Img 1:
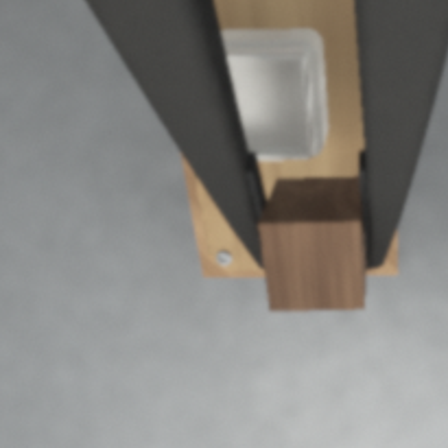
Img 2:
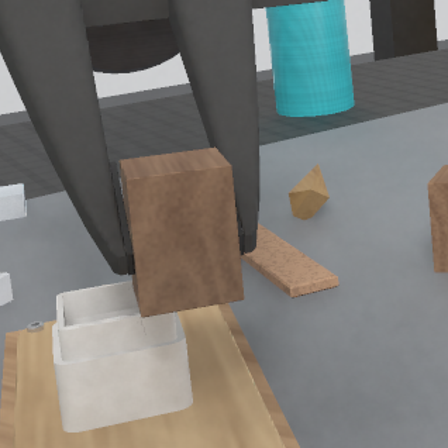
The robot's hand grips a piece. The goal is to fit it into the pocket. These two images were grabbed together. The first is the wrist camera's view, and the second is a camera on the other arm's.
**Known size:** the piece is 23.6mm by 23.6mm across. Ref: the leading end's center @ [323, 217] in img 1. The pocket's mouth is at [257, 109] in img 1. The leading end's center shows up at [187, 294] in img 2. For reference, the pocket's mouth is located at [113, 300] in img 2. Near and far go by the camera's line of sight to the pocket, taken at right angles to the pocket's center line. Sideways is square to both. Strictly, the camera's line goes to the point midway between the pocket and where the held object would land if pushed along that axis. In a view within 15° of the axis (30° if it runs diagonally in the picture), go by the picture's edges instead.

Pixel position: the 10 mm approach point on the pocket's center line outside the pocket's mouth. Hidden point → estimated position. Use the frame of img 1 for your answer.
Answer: [250, 119]
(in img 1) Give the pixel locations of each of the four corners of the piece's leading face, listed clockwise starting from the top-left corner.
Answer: [276, 177], [364, 175], [367, 255], [285, 257]
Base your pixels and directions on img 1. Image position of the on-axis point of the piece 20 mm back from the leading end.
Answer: [317, 246]
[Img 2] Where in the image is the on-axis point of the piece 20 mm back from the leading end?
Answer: [178, 213]
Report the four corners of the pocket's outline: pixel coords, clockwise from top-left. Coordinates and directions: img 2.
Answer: [62, 294], [157, 277], [167, 307], [64, 326]
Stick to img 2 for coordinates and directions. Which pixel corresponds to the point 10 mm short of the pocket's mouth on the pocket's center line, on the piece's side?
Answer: [108, 264]
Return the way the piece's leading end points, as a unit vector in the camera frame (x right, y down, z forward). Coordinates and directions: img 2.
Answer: [0.07, 0.99, 0.13]
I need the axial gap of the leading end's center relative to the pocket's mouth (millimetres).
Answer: 8
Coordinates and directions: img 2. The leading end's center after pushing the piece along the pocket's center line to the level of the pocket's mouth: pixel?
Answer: [190, 325]
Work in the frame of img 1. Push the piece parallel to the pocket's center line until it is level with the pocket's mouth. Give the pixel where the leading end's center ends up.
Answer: [325, 206]
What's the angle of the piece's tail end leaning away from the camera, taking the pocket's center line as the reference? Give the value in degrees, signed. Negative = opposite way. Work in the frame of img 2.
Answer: 1
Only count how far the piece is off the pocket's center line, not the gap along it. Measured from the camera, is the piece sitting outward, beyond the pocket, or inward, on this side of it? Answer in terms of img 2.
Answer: Inward
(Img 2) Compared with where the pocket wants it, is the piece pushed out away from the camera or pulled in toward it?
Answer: Pulled in
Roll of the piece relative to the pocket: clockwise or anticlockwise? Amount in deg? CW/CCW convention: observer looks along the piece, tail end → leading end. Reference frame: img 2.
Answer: 0°
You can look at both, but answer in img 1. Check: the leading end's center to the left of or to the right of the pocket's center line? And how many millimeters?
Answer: 27 mm right
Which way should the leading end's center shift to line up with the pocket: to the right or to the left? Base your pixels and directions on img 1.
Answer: left
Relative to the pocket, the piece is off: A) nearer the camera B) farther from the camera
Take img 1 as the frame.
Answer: B
